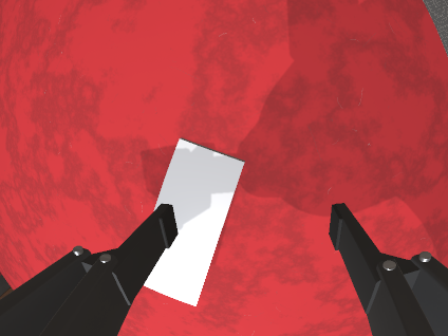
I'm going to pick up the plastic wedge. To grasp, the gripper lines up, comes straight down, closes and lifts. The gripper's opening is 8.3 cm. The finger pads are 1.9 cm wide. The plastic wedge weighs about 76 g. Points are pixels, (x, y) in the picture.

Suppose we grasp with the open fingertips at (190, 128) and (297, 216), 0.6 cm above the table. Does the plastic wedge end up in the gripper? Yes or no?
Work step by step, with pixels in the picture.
Way in: clear.
The fingers overlap it by 0.4 cm from their tips.
They meet a corner or a slope.
That's too steep for friction to hold.
Answer: No
